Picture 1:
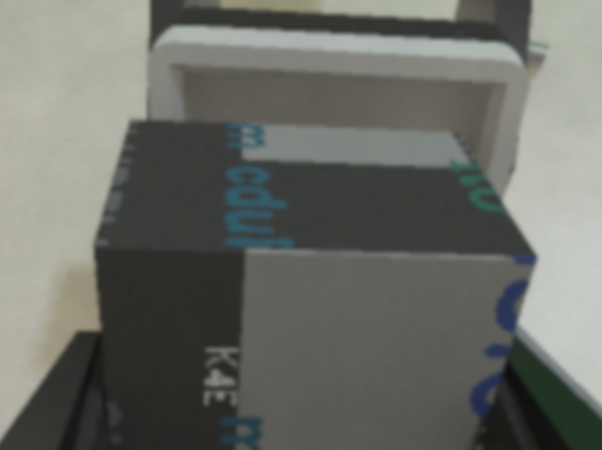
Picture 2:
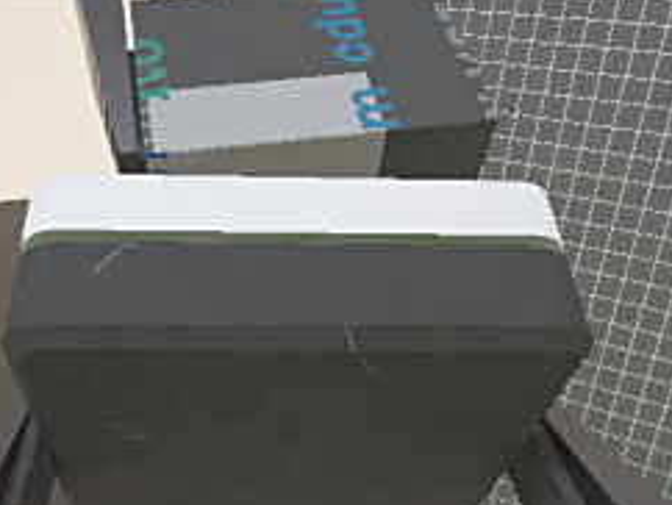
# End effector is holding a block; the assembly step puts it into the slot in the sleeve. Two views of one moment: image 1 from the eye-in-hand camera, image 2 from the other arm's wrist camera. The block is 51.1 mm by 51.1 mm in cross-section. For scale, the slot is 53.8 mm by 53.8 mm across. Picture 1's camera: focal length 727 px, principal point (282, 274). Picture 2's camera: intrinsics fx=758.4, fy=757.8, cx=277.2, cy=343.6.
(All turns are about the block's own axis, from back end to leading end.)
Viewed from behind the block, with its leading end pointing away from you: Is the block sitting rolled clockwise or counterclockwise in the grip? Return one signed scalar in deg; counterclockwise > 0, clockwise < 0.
-2

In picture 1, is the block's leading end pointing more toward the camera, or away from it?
away
